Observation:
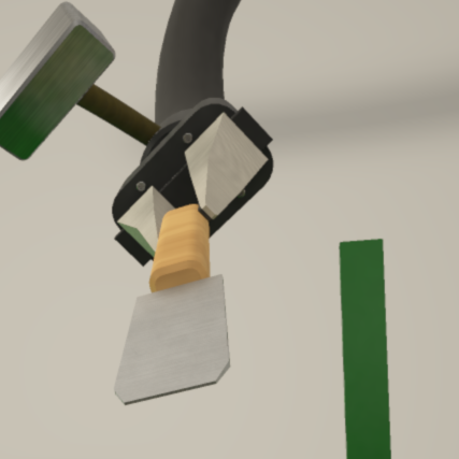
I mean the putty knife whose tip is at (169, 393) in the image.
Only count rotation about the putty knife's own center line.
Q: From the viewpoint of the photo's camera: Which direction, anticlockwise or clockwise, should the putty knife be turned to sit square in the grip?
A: Anticlockwise

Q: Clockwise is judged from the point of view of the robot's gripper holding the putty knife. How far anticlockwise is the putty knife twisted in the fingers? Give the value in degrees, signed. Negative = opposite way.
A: 28.6
